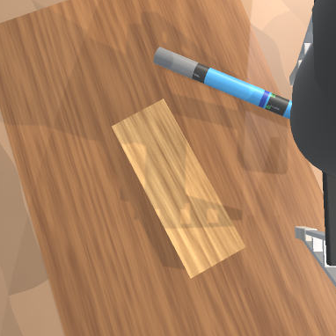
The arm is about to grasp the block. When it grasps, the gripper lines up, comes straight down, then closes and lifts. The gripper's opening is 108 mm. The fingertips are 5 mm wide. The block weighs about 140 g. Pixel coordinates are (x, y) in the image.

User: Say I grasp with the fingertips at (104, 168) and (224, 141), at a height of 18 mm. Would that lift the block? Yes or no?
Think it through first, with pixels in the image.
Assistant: Way in: clear.
The fingers overlap it by 15 mm from their tips.
Width at the pads: 52 mm
Once gripped, the pads press on it about 15° from head-on.
Weight: about 140 g
Center of mass: (178, 186), 30 mm horizontally from the middle of where it's gripped
The pads can hold that.
Answer: Yes
